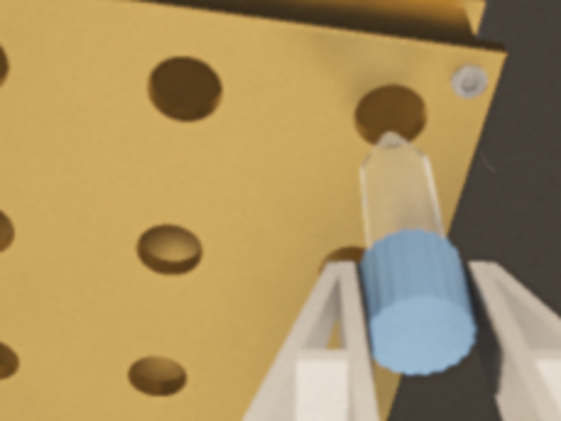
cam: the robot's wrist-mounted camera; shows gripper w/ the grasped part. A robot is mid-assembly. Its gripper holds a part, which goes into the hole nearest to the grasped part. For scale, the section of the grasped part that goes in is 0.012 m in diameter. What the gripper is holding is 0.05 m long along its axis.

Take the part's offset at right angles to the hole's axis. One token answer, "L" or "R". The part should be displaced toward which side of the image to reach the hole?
R
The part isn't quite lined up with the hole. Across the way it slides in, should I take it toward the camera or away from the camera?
toward
